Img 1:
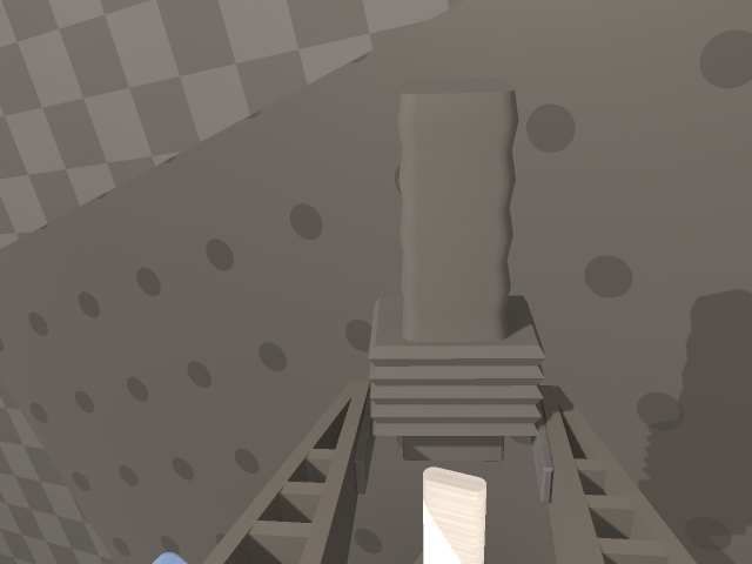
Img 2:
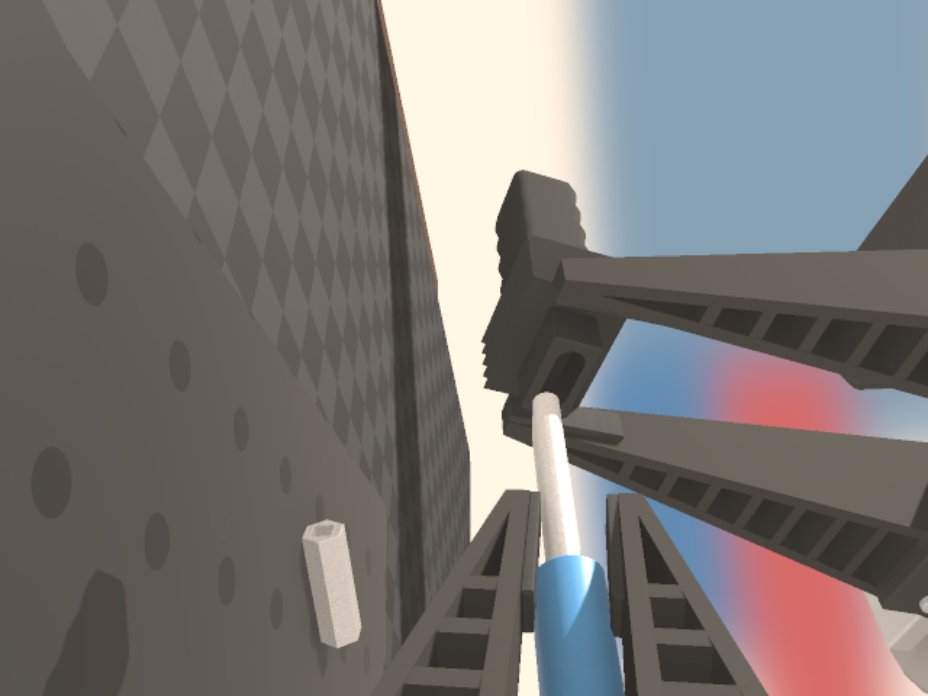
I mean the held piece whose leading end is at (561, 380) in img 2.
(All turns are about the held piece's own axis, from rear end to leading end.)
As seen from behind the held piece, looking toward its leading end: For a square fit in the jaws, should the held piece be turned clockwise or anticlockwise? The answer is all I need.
clockwise
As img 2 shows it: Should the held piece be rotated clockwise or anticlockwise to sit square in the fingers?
anticlockwise
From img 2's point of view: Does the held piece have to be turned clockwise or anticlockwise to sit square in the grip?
anticlockwise
